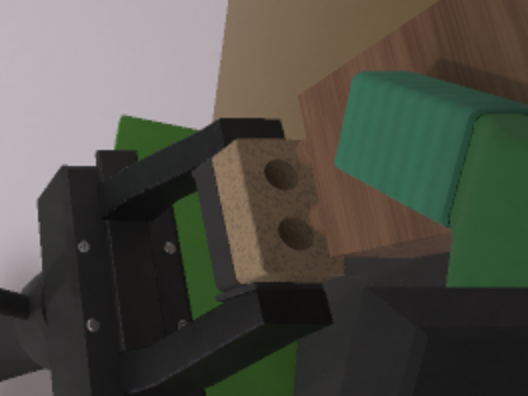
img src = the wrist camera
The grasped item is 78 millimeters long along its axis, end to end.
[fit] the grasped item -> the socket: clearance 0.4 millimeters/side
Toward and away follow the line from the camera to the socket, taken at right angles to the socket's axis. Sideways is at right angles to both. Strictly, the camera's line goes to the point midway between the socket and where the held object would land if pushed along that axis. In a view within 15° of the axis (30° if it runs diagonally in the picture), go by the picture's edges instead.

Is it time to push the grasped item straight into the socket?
No. Swing the grasped item's rear end 3.2° up in the image and 6.4° farther from the camera, pivoting on its tip. Move the grasped item 2.7 mm farther from the camera. Then push it straight in.

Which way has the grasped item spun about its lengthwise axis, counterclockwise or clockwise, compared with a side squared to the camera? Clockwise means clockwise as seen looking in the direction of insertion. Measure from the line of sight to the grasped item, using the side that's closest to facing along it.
Clockwise
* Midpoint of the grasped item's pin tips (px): (319, 186)
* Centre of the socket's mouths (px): (288, 203)
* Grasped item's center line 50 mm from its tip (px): (483, 120)
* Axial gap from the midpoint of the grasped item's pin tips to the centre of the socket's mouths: 17.3 mm
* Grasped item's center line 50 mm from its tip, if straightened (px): (496, 93)
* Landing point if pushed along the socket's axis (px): (279, 206)
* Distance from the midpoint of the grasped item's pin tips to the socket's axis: 2.7 mm
